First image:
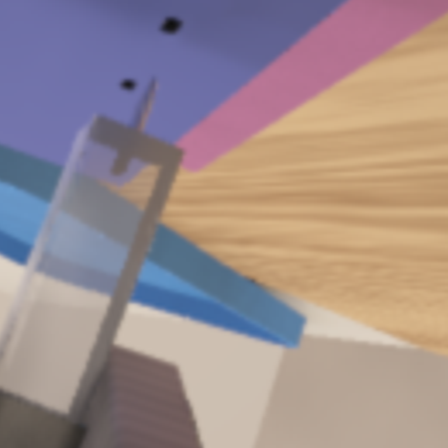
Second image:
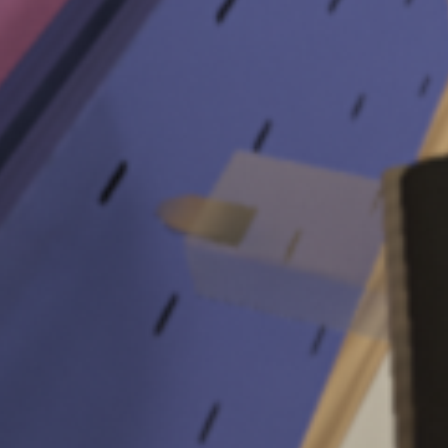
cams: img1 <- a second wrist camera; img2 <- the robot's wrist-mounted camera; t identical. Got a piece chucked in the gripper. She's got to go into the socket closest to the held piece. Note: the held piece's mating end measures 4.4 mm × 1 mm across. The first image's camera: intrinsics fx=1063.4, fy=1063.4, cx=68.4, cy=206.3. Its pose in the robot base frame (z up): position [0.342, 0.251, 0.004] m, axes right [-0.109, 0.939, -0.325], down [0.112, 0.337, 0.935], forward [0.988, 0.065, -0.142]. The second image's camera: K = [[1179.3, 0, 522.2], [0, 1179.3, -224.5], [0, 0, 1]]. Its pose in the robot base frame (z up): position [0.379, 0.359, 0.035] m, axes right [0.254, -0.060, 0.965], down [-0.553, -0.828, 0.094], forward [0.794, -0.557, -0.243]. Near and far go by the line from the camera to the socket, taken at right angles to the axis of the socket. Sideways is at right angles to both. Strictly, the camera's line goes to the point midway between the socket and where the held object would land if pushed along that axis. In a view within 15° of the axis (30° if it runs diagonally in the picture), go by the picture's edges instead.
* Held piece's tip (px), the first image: (153, 79)
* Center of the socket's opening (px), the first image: (171, 26)
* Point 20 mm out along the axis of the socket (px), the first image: (104, 220)
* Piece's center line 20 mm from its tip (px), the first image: (77, 276)
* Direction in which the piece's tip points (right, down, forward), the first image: [0.36, -0.92, 0.15]
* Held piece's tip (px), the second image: (158, 207)
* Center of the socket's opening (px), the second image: (113, 182)
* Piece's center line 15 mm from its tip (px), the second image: (298, 239)
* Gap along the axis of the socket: 6 mm
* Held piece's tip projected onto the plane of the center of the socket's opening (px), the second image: (105, 196)
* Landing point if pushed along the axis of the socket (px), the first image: (173, 21)
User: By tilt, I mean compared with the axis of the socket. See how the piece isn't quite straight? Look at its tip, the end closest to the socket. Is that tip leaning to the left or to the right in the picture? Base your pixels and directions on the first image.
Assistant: Right
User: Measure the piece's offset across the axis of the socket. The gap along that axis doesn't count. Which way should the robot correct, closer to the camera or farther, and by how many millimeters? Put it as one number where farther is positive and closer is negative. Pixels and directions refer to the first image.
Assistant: +2 mm
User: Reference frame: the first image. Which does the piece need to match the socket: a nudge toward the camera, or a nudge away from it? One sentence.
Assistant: It needs a nudge away from the camera.
